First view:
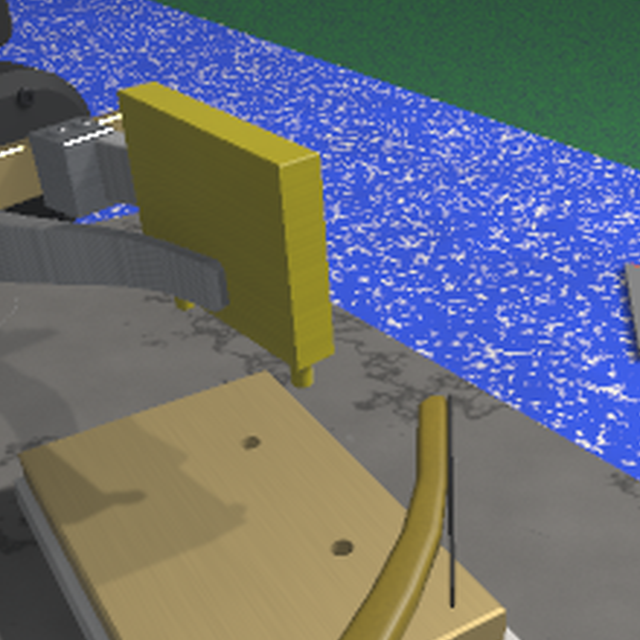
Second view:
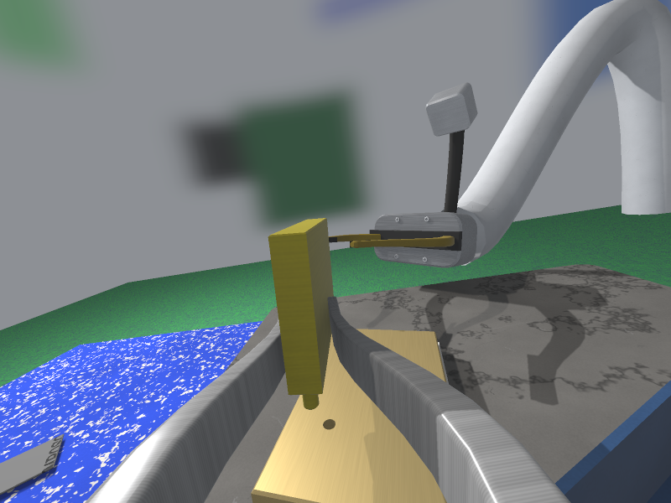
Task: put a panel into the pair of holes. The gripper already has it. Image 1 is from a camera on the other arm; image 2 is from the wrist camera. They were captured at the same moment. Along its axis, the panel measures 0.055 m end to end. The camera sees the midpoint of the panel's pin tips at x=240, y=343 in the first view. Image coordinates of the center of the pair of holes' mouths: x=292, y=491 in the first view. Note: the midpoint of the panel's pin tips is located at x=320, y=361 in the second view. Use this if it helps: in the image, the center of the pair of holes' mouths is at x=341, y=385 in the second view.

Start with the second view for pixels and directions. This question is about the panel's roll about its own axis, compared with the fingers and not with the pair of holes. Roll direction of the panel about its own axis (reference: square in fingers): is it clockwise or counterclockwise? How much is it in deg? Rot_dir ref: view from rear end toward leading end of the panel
9 deg clockwise
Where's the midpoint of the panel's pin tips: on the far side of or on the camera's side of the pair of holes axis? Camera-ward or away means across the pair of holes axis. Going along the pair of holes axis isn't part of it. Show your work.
The second view: leading end at x=320, y=361, pair of holes at x=341, y=385
The first view: leading end at x=240, y=343, pair of holes at x=292, y=491
Let g be the gap along the axis, d the offset away from the second view's camera, and s the offset to the right in the second view
s ≈ -8.3 mm
In the second view it looks 9.3 mm out along the axis: 0.79 g + 0.61 d + 0.02 s = 9.3
In the first view it looks 36.6 mm out along the axis: 0.78 g - 0.47 d - 0.4 s = 36.6
Solving: g = 29.2 mm, d = -22.3 mm
So: Camera's side
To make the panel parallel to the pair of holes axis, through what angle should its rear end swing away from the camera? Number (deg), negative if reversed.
-2
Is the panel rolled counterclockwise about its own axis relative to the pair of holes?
Yes
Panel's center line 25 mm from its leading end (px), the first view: x=228, y=248
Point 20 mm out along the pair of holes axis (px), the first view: x=284, y=422
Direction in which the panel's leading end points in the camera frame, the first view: [0.00, 0.81, 0.58]
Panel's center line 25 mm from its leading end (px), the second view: x=313, y=301
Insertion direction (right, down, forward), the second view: [0.09, 0.97, 0.21]
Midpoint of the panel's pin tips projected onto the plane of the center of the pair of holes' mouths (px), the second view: x=326, y=423
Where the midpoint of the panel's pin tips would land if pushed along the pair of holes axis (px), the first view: x=254, y=442
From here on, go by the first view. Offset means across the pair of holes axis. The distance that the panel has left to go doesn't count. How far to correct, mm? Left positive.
-7.5 mm
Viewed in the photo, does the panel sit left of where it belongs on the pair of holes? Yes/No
Yes
